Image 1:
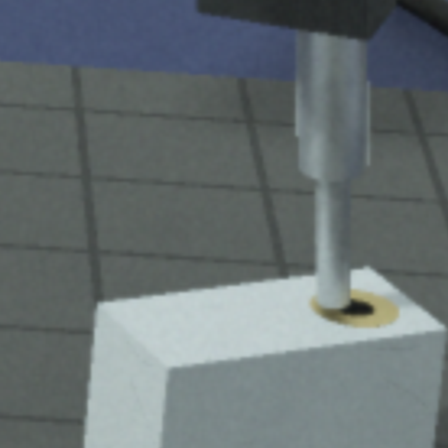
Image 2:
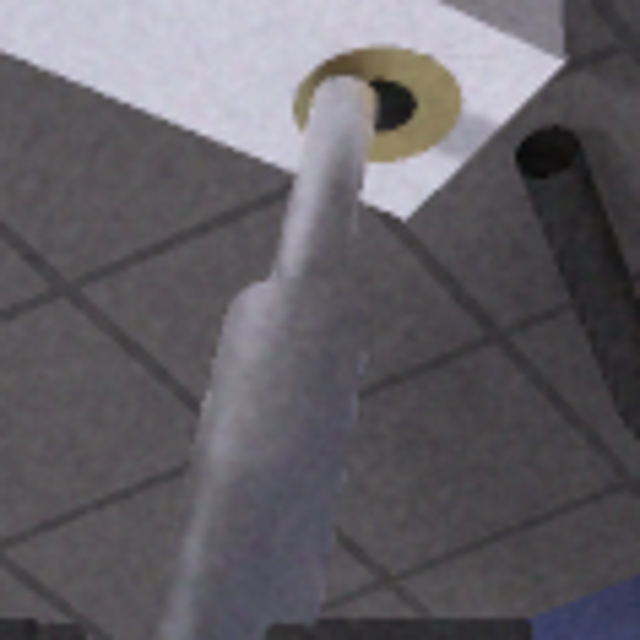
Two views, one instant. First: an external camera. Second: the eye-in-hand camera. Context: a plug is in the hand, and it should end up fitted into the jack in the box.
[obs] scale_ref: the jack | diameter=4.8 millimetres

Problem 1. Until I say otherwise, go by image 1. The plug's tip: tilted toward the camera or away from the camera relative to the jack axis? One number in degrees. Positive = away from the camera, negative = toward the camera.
6.6

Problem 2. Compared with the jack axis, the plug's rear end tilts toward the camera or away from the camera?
Toward

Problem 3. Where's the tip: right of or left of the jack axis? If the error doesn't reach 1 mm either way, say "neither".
Left

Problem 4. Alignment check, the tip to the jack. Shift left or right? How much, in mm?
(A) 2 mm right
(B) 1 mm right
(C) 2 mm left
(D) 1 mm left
A

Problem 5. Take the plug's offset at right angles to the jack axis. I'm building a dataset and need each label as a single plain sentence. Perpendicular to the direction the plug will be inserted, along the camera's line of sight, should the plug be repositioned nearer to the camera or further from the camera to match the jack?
It should be repositioned further from the camera.

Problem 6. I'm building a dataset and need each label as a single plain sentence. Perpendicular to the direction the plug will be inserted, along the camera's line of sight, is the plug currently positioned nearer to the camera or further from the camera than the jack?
It is positioned nearer to the camera.

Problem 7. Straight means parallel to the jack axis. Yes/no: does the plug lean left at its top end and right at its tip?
yes

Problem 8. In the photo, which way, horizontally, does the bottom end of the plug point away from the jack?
Right
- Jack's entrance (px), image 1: [354, 308]
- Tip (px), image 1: [333, 304]
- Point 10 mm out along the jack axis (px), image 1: [363, 227]
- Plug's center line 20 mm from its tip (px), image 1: [332, 149]
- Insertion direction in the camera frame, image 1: [-0.07, 0.97, 0.25]
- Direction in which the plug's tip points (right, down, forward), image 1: [0.04, 0.94, 0.34]
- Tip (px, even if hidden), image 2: [347, 93]
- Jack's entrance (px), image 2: [378, 105]
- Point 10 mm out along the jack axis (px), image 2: [378, 233]
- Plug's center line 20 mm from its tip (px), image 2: [291, 356]
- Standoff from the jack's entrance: 1 mm
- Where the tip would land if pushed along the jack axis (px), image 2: [347, 86]
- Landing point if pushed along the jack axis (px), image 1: [333, 309]

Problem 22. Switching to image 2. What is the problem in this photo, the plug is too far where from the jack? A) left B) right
A

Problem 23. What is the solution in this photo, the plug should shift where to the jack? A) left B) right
B

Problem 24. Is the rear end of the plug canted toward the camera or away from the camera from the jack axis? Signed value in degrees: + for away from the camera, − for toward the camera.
-2.8

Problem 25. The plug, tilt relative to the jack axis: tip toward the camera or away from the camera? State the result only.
Away

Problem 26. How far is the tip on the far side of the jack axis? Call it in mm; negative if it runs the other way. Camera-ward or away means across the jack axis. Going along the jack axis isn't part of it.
-2

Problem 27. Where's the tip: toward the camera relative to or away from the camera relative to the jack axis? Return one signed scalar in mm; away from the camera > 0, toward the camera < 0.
-2
